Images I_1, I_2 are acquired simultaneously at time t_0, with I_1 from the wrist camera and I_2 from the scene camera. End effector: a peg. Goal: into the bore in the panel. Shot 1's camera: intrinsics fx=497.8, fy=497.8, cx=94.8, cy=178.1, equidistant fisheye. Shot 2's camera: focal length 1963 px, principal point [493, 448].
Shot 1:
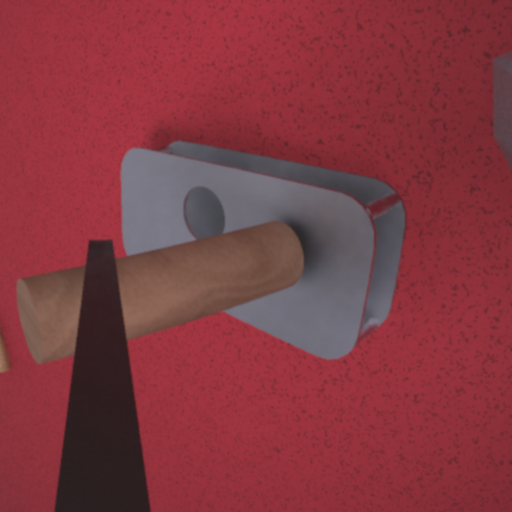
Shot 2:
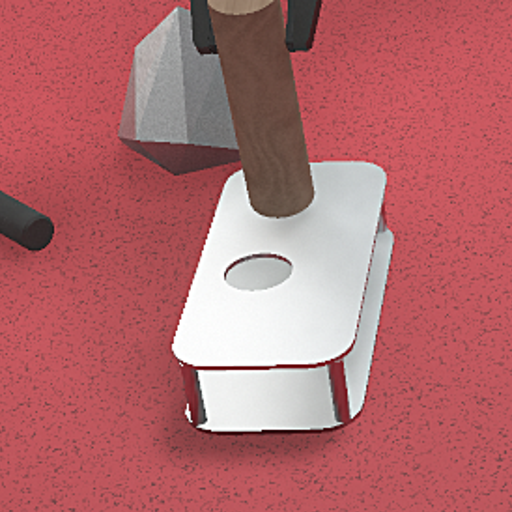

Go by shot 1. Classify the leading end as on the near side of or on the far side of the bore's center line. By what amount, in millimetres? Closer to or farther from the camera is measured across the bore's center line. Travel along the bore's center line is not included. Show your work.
Shot 1: leading end at [279, 254], bore at [203, 215]
Shot 2: leading end at [281, 196], bore at [258, 271]
Let g be the gap along the axis, d the offset away from shot 1's camera, and s the offset downward in shot 1
s ≈ 22.0 mm
In shot 1 it looks -20.2 mm out along the axis: 0.73 g + 0.68 d - 0.05 s = -20.2
In shot 2 it looks 23.9 mm out along the axis: 0.85 g - 0.51 d + 0.15 s = 23.9
Solving: g = 4.5 mm, d = -32.9 mm
Final answer: Near side, 32.9 mm
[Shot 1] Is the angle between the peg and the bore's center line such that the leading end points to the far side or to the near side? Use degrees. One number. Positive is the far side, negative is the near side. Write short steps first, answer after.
Leading end at [279, 254]
50 mm back along its center line: [142, 293]
If it were straight, that would be at [162, 305]
The difference has a component of 17.7 px to the far side
At about 2.17 px/mm, that's 17.7 / 2.17 = 8.2 mm
Its rear end leans asin(8.2 / 50) = 9° that way, so its leading end points to the near side
Final answer: -9
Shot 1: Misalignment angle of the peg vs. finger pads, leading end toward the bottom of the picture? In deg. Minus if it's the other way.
-2
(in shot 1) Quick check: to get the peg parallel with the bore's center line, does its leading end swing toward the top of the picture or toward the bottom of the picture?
Up
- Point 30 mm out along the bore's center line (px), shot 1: [141, 233]
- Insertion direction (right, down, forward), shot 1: [0.83, -0.16, 0.53]
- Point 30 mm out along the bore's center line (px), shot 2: [244, 191]
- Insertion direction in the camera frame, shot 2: [0.07, 0.79, 0.61]
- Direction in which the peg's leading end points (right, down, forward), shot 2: [0.07, 0.66, 0.75]
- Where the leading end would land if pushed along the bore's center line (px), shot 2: [283, 208]
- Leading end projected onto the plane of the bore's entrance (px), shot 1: [287, 250]
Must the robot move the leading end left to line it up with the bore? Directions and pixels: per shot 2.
Yes
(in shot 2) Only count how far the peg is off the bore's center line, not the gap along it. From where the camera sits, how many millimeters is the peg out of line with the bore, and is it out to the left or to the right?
11.6 mm, to the right
